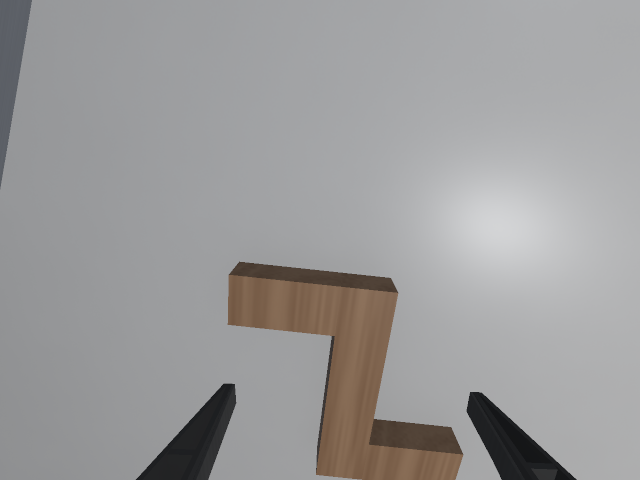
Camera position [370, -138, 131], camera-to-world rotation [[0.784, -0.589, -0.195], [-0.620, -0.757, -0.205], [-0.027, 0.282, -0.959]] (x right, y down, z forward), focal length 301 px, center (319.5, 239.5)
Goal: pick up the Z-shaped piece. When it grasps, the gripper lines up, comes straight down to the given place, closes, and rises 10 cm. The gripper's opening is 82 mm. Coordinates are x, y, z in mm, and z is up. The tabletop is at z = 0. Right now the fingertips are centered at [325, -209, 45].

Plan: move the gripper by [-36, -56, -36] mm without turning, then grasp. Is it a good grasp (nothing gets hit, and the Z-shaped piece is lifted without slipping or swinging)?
No

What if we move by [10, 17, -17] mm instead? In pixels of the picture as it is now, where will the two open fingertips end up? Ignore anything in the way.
[236, 319] and [447, 325]

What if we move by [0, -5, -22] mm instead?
[258, 361] and [450, 367]

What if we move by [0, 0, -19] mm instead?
[249, 358] and [447, 365]
